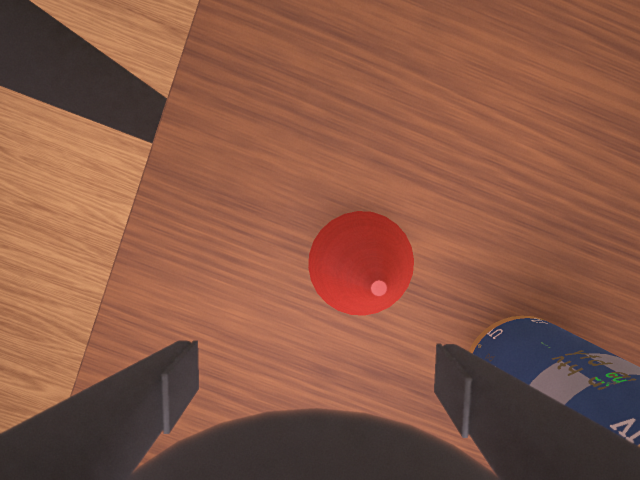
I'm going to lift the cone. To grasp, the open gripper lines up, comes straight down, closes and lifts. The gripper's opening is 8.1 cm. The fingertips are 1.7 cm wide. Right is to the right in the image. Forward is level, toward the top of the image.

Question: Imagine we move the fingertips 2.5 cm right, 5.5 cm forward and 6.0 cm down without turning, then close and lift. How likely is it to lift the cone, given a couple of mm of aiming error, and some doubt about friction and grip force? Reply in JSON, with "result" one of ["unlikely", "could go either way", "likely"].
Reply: {"result": "unlikely"}

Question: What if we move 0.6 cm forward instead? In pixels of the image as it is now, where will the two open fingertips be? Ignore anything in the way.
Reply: [198, 347] and [435, 350]

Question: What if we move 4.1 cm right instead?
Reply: [317, 364] and [552, 367]

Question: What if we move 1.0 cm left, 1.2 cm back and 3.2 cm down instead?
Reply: [204, 354] and [386, 357]

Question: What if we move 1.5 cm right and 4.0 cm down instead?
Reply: [263, 323] and [437, 325]
